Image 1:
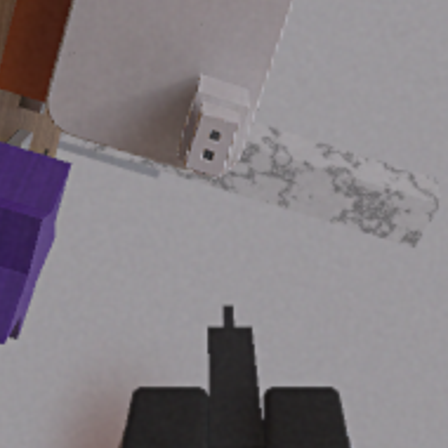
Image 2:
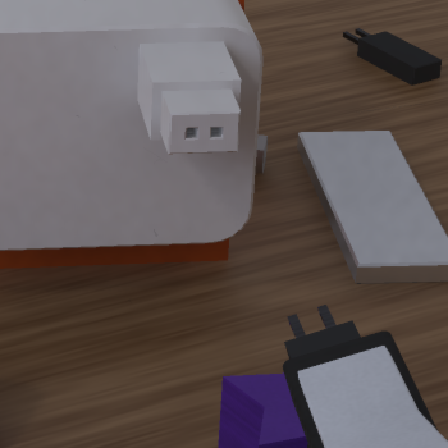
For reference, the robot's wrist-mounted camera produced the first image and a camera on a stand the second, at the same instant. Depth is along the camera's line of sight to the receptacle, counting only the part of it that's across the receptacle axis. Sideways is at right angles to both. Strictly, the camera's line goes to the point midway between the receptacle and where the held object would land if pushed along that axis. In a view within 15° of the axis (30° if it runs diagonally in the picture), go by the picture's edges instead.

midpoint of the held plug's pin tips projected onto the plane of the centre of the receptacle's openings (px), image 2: [221, 106]

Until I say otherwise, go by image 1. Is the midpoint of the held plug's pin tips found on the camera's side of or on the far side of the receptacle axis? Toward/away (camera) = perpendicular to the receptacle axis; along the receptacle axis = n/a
far side

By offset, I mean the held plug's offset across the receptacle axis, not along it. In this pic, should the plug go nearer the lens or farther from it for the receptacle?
Nearer
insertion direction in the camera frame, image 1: [0.00, -0.26, 0.97]
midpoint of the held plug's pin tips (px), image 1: [227, 325]
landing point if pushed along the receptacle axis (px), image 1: [231, 165]
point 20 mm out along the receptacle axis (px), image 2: [222, 180]
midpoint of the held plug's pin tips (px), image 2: [307, 314]

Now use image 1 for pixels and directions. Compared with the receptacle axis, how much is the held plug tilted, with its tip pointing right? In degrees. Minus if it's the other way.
-2

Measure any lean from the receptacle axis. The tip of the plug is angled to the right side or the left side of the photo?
It is angled to the left side.
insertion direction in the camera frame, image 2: [-0.06, -0.42, 0.91]
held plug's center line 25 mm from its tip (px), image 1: [234, 431]
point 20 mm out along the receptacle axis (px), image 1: [208, 173]
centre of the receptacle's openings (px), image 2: [204, 133]
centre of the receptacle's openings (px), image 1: [211, 146]
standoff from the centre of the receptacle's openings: 76.2 mm

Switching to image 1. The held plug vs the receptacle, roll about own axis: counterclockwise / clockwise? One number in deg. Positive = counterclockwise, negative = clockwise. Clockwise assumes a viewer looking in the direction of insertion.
+18

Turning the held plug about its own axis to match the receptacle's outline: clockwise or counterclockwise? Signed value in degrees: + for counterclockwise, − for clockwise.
-18

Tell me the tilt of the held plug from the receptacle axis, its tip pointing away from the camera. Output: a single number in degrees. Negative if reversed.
-1
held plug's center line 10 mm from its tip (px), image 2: [323, 347]

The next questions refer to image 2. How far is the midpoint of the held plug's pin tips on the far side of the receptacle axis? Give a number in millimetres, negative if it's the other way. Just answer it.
-4.3

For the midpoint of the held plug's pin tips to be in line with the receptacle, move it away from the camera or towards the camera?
away
